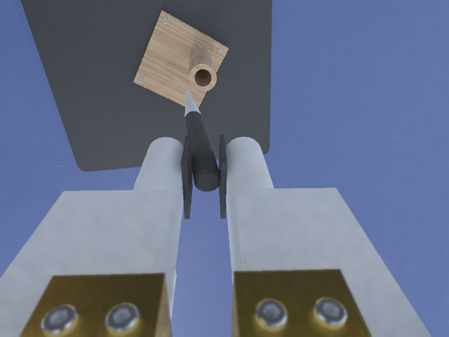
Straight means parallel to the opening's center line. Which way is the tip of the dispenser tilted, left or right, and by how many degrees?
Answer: Left, 4 degrees
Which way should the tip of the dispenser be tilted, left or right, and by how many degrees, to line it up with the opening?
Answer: Right, 4 degrees
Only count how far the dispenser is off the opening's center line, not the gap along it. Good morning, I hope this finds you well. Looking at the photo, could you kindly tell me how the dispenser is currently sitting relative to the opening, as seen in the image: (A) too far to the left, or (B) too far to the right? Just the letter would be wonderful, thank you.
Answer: A
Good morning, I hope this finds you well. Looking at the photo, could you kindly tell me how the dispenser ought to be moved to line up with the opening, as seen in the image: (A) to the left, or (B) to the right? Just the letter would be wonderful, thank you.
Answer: B
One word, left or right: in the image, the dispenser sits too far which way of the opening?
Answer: left
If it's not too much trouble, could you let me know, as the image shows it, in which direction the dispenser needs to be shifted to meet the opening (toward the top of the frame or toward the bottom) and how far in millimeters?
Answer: Toward the top of the frame, 1.4 mm
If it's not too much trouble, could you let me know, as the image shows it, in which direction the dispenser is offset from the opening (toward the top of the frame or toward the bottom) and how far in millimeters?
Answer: Toward the bottom of the frame, 1.4 mm
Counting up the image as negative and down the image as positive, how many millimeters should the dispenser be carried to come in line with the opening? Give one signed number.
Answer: -1.4 mm
